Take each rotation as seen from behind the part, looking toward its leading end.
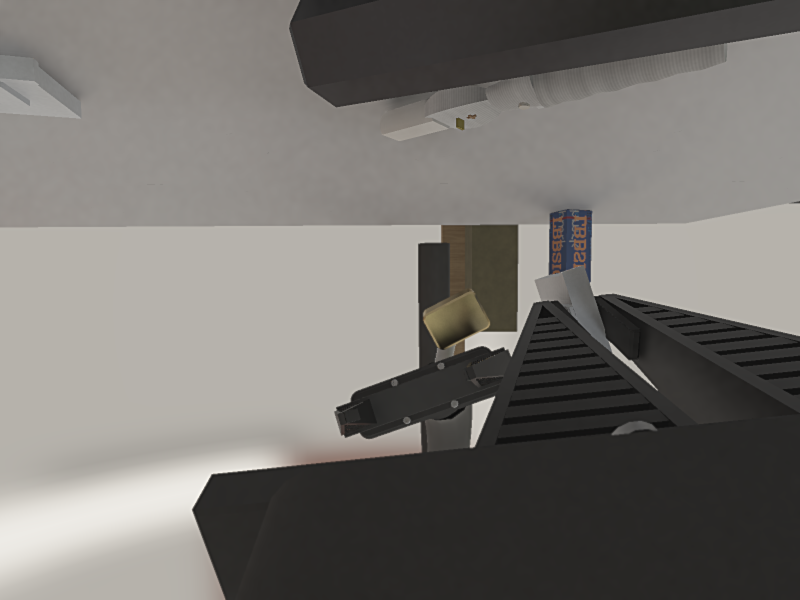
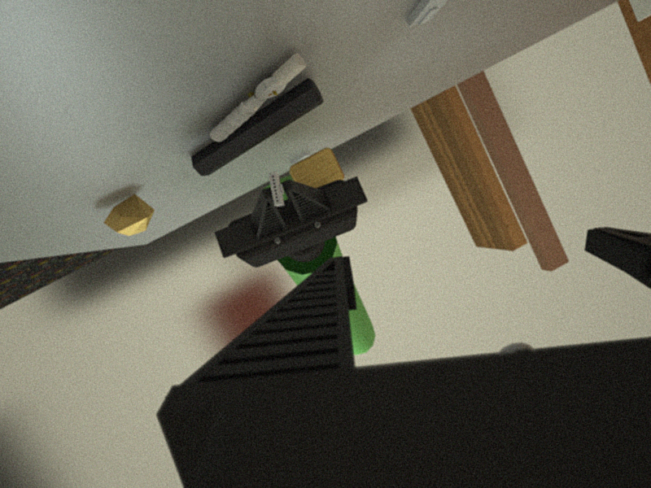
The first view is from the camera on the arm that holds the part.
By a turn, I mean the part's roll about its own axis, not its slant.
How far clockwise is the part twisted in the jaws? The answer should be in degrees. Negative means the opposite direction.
-12

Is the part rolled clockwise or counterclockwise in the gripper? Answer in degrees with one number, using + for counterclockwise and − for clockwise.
12
